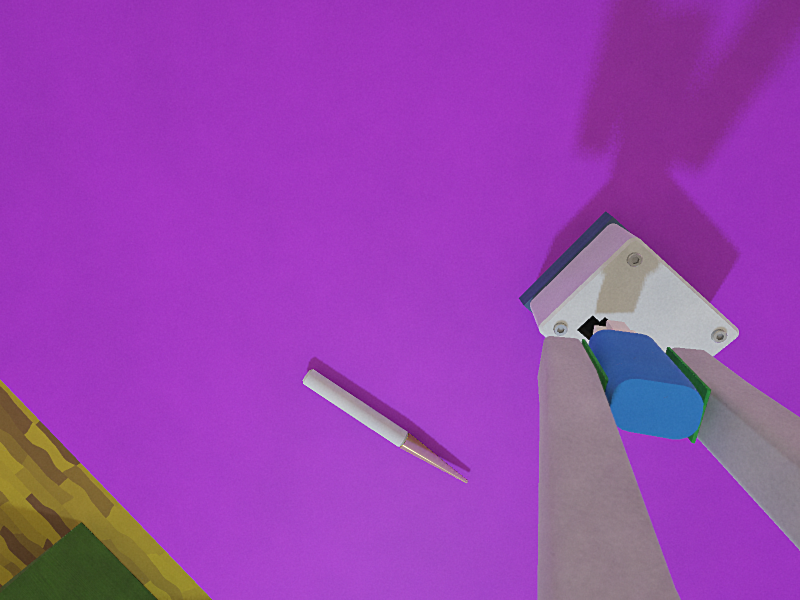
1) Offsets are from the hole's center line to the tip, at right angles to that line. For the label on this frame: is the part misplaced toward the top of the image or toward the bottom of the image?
Top

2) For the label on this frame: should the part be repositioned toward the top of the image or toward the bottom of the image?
Bottom

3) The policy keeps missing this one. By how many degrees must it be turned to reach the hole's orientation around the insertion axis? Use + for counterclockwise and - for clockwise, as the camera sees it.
-36°

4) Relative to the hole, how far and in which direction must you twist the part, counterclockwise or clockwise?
Twist it 36° clockwise.

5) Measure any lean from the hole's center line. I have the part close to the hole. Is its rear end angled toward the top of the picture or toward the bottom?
Top

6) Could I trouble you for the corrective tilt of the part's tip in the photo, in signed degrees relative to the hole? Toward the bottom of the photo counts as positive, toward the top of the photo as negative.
-8°

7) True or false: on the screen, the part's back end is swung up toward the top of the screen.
True

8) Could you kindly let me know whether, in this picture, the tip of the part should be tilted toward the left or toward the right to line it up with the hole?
The tip should be tilted toward the left.

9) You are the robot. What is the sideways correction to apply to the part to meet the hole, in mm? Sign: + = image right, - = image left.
-1.8 mm
